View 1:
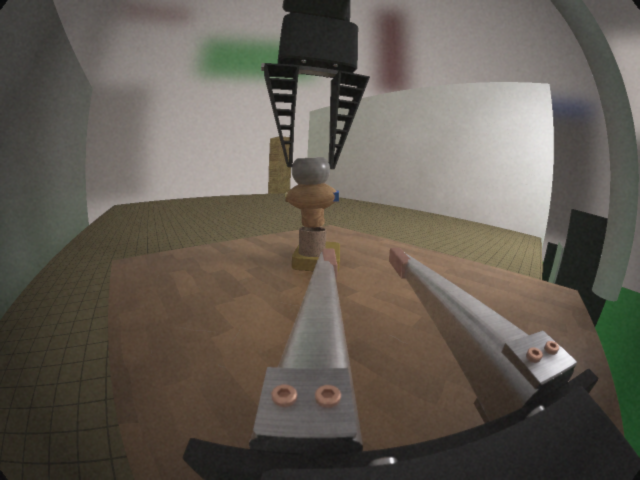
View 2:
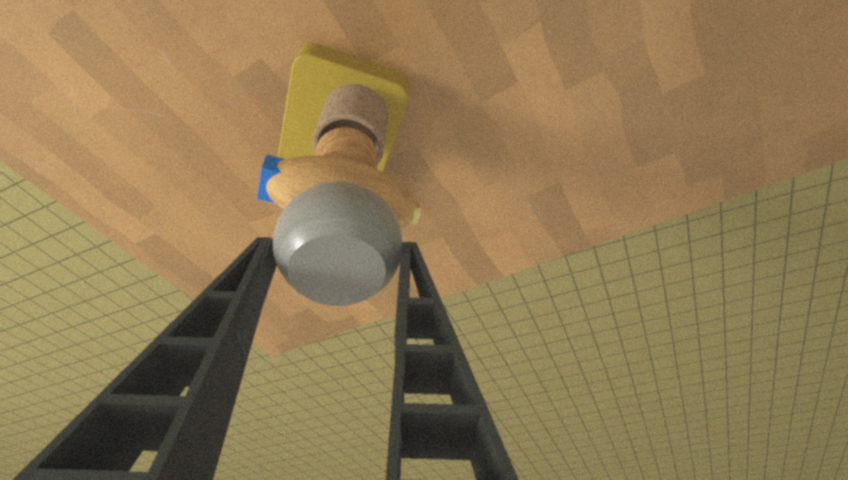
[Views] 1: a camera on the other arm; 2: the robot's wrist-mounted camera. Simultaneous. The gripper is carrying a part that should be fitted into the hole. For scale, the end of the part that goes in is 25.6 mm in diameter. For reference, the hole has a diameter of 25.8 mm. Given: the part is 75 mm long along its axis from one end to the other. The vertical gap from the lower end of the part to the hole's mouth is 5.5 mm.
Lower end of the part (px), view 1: [313, 224]
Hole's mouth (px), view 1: [312, 228]
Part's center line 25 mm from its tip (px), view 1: [312, 202]
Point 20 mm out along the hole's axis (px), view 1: [313, 211]
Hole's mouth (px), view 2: [348, 147]
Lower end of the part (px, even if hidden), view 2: [346, 153]
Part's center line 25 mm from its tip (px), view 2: [344, 185]
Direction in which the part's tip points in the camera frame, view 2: [-0.09, -0.63, 0.77]
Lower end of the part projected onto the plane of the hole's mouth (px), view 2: [348, 147]
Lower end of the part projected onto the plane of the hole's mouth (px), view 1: [312, 228]

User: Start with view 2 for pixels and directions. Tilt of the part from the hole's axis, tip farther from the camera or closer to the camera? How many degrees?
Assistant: 6° farther

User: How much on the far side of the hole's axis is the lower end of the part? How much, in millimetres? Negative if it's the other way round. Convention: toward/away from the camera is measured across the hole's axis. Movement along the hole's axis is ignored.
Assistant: 0.0
